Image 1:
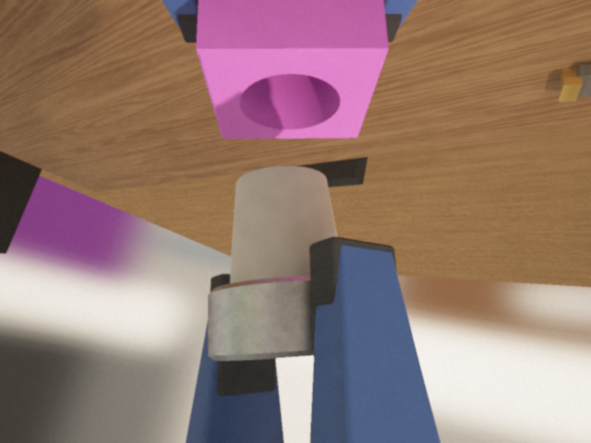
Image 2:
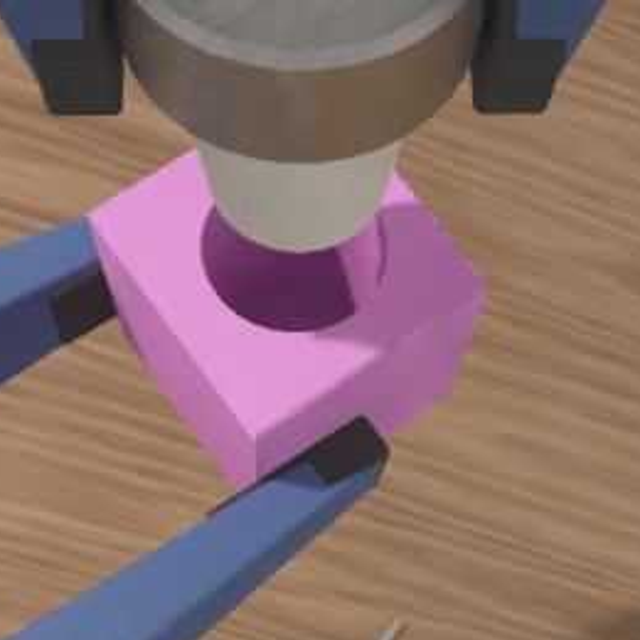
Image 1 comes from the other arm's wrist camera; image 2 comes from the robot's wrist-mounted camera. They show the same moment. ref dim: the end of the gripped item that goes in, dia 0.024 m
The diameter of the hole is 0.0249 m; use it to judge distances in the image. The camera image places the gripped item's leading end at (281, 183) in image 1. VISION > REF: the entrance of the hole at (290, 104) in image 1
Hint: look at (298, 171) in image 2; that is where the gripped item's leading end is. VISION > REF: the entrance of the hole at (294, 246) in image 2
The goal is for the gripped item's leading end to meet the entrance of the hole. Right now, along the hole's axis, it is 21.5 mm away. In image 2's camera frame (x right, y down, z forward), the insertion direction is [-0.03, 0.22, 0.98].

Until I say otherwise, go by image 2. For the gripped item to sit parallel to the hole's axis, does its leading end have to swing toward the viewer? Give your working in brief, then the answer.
Leading end at (298, 171)
20 mm back along its center line: (298, 42)
If it were straight, that would be at (301, 49)
The difference has a component of 7.2 px away from the viewer
At about 9.04 px/mm, that's 7.2 / 9.04 = 0.8 mm
Its tail end leans asin(0.8 / 20) = 2° that way, so its leading end points toward the viewer
Answer: No
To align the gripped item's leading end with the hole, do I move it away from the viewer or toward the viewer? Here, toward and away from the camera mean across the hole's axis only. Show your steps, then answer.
Image 2: leading end at (298, 171), hole at (294, 246)
Image 1: leading end at (281, 183), hole at (290, 104)
Let g be the gap along the axis, d the offset away from image 2's camera, and s the offset to the right in image 2
s ≈ 0.3 mm
In image 2 it looks 8.2 mm out along the axis: 0.49 g + 0.87 d = 8.2
In image 1 it looks 17.4 mm out along the axis: 0.85 g + 0.33 d + 0.42 s = 17.4
Solving: g = 21.3 mm, d = -2.6 mm
Answer: Away
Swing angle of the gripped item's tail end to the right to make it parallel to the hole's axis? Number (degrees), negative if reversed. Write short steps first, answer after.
Leading end at (298, 171)
20 mm back along its center line: (298, 42)
If it were straight, that would be at (301, 49)
The difference has a component of 2.4 px to the left
At about 10.41 px/mm, that's 2.4 / 10.41 = 0.2 mm
Its tail end leans asin(0.2 / 20) = 1° that way, so its leading end points to the right
Answer: 1
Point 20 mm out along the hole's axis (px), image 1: (291, 180)
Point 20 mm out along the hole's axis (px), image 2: (296, 156)
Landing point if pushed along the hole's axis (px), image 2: (295, 266)
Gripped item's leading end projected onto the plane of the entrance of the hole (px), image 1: (280, 101)
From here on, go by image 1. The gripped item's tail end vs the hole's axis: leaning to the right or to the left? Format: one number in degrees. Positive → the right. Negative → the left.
2
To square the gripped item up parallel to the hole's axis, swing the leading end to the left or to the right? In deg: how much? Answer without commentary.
2° right
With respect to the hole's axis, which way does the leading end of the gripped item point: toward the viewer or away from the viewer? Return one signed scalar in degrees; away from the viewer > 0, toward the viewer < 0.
-1
